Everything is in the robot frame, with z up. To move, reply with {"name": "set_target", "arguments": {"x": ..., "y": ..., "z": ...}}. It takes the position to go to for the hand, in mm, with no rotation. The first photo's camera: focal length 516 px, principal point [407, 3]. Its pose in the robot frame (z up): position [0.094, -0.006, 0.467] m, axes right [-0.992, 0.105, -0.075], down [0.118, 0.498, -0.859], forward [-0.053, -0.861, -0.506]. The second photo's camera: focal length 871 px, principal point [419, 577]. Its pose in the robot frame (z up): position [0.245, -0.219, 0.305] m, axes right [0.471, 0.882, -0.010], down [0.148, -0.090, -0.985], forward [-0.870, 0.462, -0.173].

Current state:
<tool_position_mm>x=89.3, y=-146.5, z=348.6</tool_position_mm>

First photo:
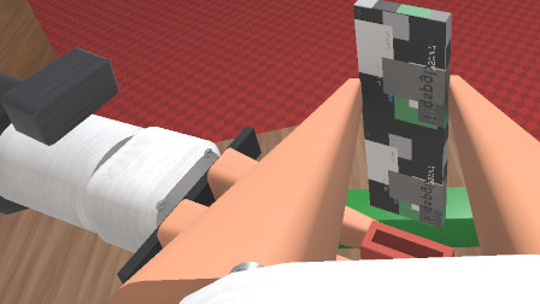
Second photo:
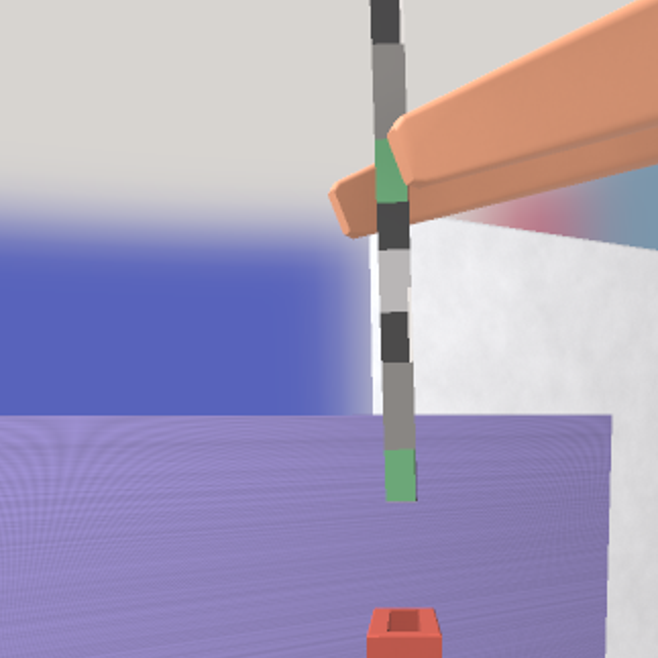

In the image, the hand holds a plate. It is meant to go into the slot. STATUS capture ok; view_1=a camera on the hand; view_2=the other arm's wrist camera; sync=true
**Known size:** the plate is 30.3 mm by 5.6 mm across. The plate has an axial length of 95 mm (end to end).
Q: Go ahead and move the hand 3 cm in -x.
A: {"name": "set_target", "arguments": {"x": 59.3, "y": -146.5, "z": 348.6}}
